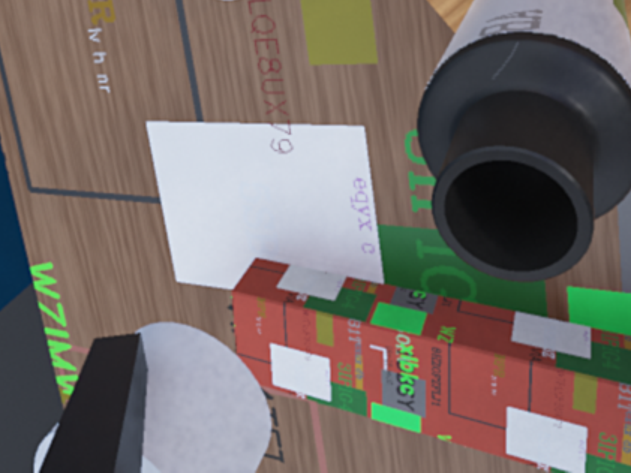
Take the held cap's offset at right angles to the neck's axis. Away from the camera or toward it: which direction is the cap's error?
Away from the camera.
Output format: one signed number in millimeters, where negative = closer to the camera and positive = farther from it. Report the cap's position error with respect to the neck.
32.5
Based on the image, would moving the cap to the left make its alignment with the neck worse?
Yes
